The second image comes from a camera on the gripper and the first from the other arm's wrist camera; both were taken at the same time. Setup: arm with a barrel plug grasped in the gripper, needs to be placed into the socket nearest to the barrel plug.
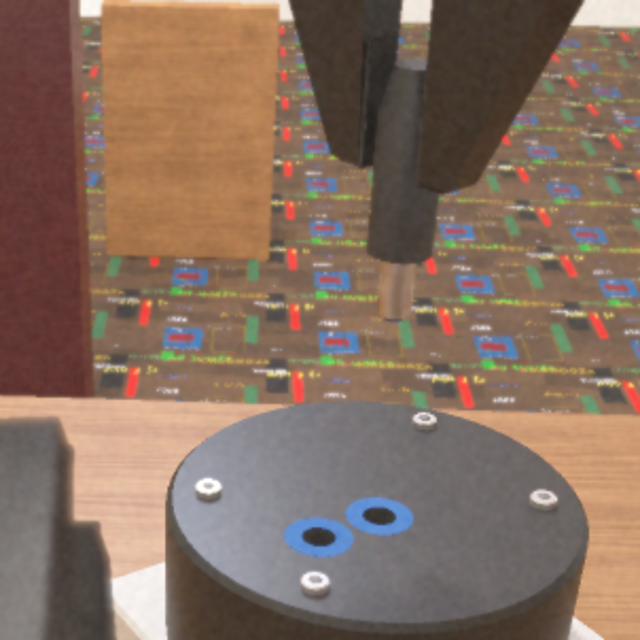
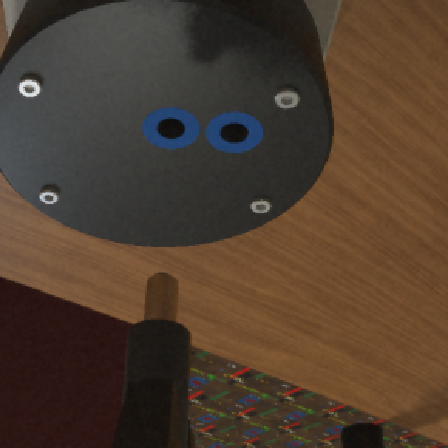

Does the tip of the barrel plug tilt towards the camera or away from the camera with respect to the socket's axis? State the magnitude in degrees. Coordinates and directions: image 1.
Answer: 0°
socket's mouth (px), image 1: [379, 516]
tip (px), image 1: [393, 316]
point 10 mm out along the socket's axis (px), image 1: [384, 467]
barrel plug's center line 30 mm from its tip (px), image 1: [411, 129]
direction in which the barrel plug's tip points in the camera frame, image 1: [-0.01, 0.84, 0.54]
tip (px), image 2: [162, 279]
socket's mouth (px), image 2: [171, 128]
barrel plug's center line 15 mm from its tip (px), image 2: [158, 356]
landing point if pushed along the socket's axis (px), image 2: [174, 131]
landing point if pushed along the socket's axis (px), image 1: [373, 514]
